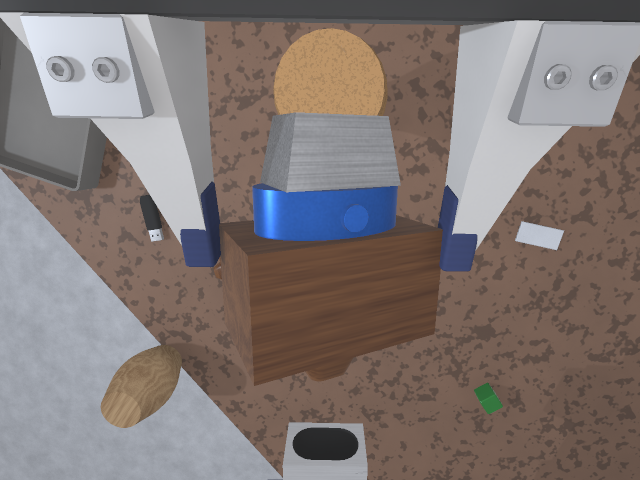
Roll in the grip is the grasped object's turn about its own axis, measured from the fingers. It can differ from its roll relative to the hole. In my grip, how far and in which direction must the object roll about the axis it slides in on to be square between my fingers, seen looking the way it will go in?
26.9° clockwise

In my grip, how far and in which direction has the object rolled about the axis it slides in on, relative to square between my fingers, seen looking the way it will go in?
26.9° counterclockwise

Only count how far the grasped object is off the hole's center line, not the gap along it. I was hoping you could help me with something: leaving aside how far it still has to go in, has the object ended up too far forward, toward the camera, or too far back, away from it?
back

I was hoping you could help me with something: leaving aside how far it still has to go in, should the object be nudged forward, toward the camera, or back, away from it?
forward

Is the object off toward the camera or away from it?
away

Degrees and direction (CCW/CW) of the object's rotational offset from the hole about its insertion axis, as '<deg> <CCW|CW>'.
26.9 CCW
